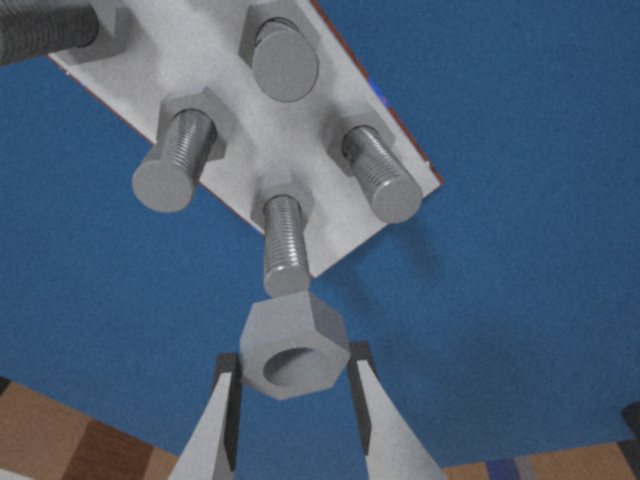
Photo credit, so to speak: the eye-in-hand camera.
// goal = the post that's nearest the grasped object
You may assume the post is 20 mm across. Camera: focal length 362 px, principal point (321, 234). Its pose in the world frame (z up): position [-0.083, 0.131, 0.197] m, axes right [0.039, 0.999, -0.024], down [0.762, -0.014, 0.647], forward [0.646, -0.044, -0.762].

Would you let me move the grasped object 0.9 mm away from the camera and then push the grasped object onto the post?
No. Swing the grasped object's tail end 2° left and 3° toward the camera, pivoting on its leading end. Then make that move, and slide it straight on.
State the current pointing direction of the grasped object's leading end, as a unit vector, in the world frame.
[0.06, -0.19, -0.98]
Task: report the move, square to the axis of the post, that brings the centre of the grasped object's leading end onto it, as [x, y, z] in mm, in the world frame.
[0.9, 0.0, 0.1]
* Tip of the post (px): (287, 285)
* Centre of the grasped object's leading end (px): (290, 326)
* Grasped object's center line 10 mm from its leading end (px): (293, 349)
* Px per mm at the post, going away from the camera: 1.8
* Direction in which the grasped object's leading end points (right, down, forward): [-0.16, -0.58, 0.79]
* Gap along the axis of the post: 23.5 mm
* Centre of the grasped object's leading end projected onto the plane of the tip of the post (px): (287, 283)
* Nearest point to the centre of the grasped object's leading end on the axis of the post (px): (291, 328)
